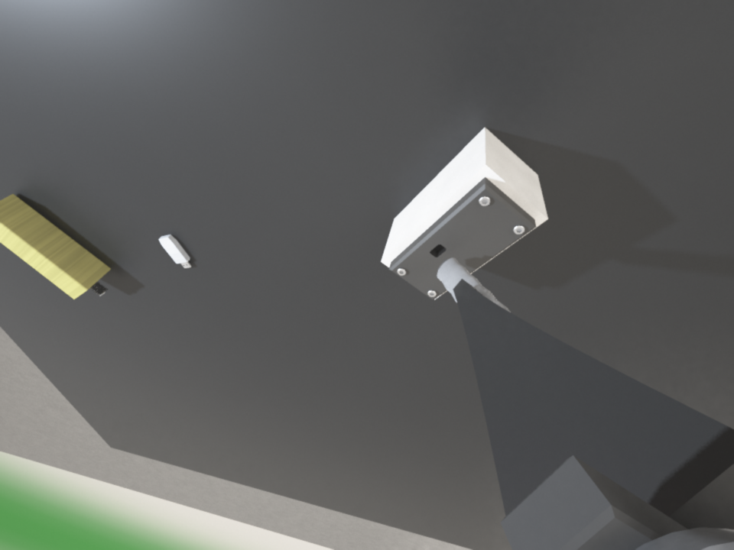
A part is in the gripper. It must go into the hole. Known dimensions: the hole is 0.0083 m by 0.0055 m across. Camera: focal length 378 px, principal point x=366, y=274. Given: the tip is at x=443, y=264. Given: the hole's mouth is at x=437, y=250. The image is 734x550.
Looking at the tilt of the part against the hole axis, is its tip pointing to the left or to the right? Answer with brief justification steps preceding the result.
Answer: Tip at x=443, y=264
20 mm back along its center line: x=455, y=277
If it were straight, that would be at x=440, y=291
The difference has a component of 12.7 px to the right
At about 2.18 px/mm, that's 12.7 / 2.18 = 5.8 mm
Its tail end leans asin(5.8 / 20) = 17° that way, so its tip points to the left
=> Left

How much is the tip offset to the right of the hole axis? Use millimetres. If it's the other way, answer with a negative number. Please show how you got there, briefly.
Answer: Tip at x=443, y=264, hole at x=437, y=250
Gap along the axis ≈ 7.6 mm
Pushed straight in, it lands at x=444, y=255
Its miss has a component of 7.1 px to the right
Scale that way ≈ 1.93 px/mm
Offset = 7.1 / 1.93 = 3.7 mm
=> 3.7

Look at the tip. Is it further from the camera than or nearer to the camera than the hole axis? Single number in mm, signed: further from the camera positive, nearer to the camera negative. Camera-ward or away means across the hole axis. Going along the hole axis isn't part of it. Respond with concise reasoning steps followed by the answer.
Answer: Tip at x=443, y=264, hole at x=437, y=250
Gap along the axis ≈ 7.6 mm
Pushed straight in, it lands at x=444, y=255
Its miss has a component of 3.9 px further from the camera
Scale that way ≈ 1.51 px/mm
Offset = 3.9 / 1.51 = 2.6 mm
=> 2.6

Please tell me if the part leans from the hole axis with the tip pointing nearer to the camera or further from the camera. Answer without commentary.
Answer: Further

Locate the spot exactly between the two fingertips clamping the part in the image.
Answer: x=475, y=296

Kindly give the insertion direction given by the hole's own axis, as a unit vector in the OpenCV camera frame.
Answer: [0.22, -0.65, 0.73]

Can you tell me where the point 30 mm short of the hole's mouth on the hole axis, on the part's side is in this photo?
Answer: x=432, y=289

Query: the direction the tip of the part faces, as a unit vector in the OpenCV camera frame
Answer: [-0.08, -0.33, 0.94]
